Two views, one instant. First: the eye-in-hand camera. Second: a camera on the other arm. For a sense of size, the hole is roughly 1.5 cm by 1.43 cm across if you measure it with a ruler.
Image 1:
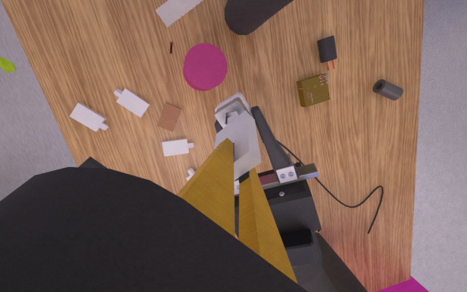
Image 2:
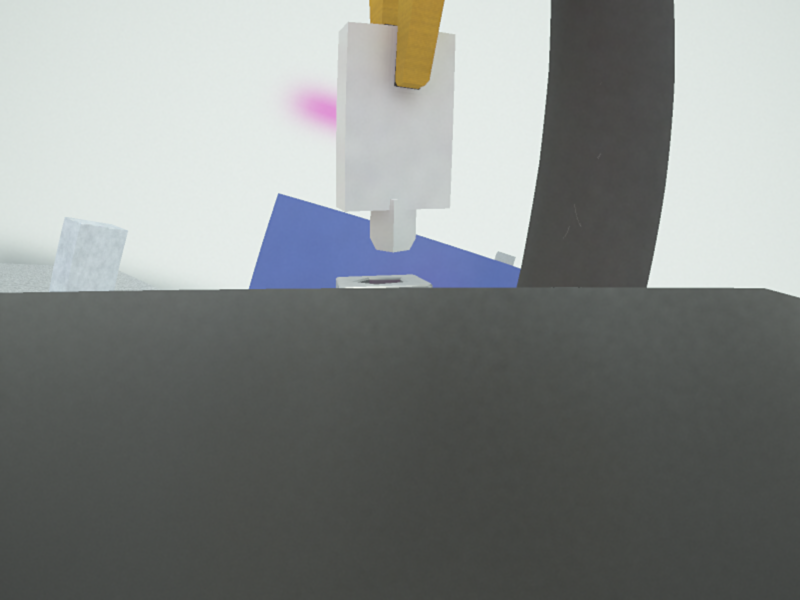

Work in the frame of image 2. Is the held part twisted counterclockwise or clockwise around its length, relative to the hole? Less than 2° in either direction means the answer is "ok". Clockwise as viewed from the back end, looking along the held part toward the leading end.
Counterclockwise
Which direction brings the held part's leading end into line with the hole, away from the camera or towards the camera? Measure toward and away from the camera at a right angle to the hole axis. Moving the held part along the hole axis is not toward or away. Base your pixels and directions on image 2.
Towards
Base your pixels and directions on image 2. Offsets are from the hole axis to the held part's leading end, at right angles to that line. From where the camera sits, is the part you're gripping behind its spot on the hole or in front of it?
Behind
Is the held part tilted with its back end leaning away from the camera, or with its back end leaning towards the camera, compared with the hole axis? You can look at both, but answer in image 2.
Towards
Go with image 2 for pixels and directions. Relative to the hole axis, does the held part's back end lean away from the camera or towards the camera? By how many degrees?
Towards, 9°
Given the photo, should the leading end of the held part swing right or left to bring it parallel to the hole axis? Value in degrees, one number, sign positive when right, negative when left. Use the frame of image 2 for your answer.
1
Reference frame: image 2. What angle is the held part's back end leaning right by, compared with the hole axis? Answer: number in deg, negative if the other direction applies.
1
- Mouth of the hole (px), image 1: [233, 119]
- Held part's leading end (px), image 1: [234, 119]
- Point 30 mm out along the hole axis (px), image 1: [229, 133]
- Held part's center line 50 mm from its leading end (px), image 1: [235, 157]
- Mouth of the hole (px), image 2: [381, 280]
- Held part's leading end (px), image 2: [392, 248]
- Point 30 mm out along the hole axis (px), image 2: [379, 174]
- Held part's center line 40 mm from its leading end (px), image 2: [395, 107]
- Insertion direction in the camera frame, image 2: [0.01, 0.99, 0.17]
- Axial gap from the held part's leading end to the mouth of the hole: 8.9 mm
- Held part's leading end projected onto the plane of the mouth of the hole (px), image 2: [392, 279]
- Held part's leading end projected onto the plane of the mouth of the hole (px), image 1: [235, 116]
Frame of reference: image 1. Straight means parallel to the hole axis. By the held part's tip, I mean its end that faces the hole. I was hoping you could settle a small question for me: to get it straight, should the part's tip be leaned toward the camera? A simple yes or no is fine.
No
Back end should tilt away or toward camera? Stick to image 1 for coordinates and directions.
toward
